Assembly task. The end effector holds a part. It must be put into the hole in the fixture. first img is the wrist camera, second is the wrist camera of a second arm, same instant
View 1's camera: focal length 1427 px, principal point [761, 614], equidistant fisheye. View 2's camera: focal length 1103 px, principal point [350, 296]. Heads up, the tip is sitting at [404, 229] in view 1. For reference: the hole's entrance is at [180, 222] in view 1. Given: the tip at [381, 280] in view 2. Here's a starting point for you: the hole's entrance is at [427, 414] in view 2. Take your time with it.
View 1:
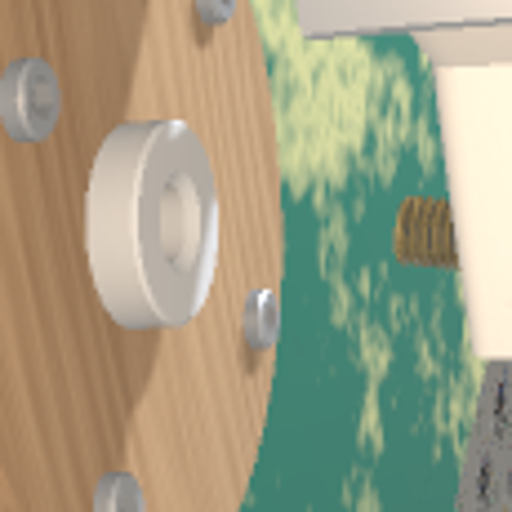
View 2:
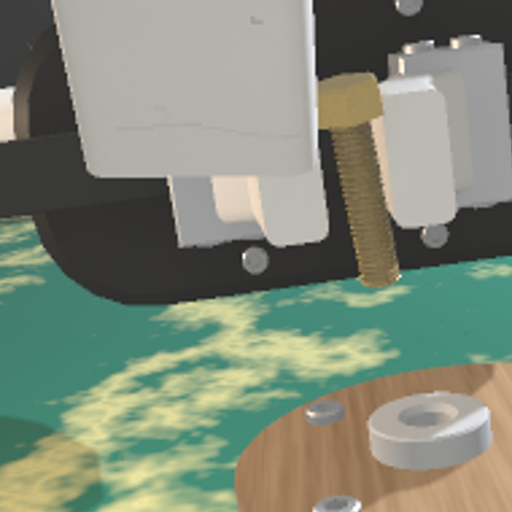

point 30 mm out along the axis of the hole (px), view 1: [509, 207]
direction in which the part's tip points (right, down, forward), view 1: [-0.99, -0.15, 0.01]
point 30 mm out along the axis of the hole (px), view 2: [406, 223]
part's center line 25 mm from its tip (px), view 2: [348, 115]
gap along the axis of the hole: 22 mm
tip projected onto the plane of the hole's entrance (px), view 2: [398, 418]
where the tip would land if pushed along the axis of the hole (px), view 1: [161, 241]
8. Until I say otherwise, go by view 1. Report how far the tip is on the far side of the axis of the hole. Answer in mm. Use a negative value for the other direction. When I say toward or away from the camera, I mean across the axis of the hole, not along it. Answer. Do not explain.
-4
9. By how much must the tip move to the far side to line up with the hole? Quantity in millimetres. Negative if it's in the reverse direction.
4
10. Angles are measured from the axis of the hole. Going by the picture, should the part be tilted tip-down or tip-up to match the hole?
tip-down
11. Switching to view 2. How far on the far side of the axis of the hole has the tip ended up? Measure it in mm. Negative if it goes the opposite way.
0
